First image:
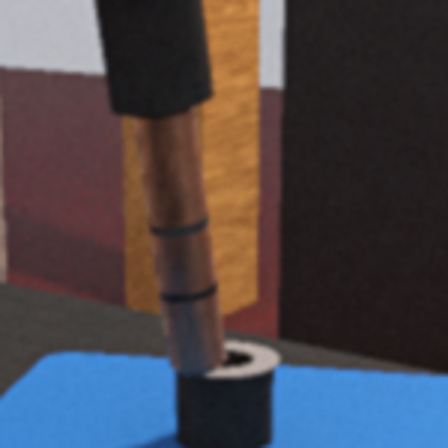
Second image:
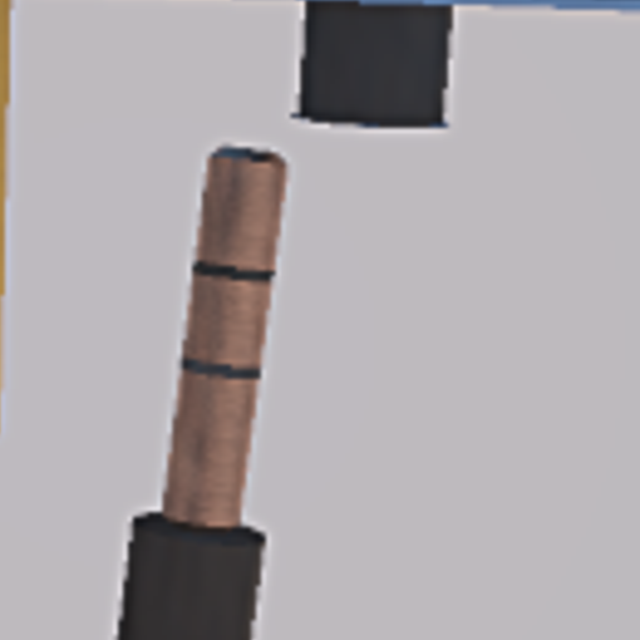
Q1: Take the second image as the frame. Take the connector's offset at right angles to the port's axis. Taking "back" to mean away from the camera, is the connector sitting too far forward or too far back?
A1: too far forward
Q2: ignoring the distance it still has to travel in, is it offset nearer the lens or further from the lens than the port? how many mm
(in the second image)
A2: nearer the lens, 4.8 mm
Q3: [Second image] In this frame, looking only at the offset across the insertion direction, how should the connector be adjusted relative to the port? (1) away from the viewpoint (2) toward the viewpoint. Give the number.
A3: 1
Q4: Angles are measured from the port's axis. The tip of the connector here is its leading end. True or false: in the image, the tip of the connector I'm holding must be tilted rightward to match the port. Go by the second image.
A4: False
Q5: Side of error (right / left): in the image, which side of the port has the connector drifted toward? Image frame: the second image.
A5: Left
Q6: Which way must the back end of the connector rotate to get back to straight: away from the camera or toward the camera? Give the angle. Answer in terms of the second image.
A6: Away from the camera, 8°
